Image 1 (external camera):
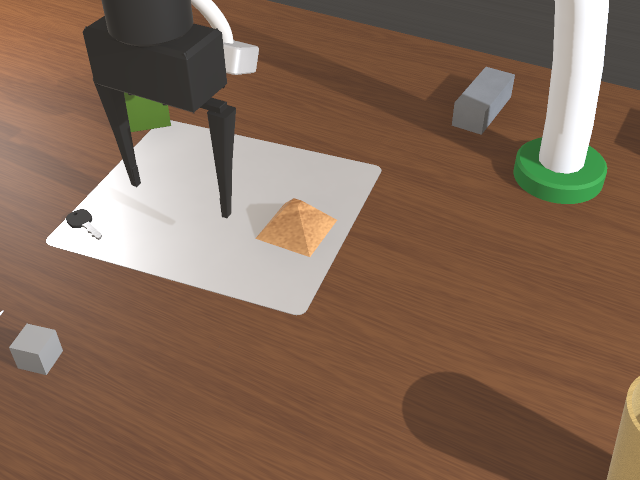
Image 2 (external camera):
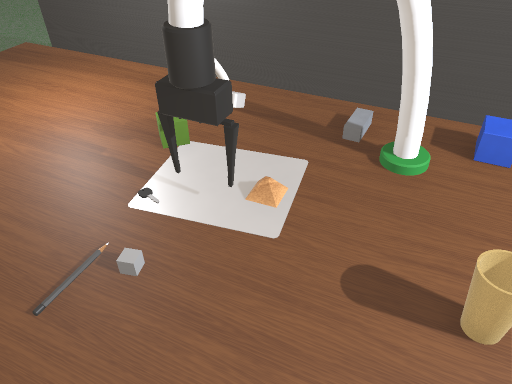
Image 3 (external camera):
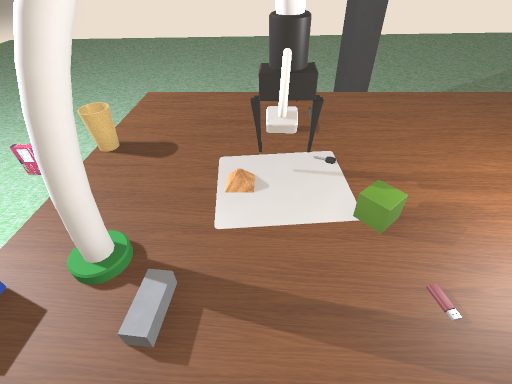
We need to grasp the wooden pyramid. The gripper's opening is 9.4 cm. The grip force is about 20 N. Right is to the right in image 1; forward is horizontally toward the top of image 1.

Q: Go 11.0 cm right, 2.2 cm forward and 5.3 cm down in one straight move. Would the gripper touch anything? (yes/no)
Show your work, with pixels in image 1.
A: Path of the gripper's tip: [180, 200] to [302, 227]
Height above the table: 4.3 cm to -1.1 cm
After 6.1 cm, a finger hits the wooden pyramid at [288, 226].
Answer: yes
